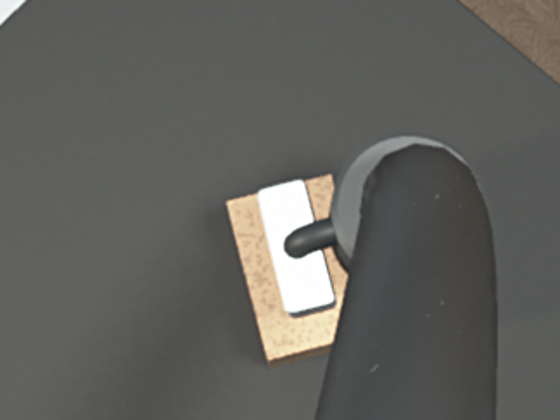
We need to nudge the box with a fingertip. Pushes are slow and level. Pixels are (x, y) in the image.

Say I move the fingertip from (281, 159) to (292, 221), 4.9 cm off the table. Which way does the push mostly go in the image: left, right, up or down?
down

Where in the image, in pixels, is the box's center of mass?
(298, 275)

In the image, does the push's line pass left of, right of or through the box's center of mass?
Through it

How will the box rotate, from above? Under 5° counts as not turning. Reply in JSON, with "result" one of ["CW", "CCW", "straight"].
{"result": "straight"}
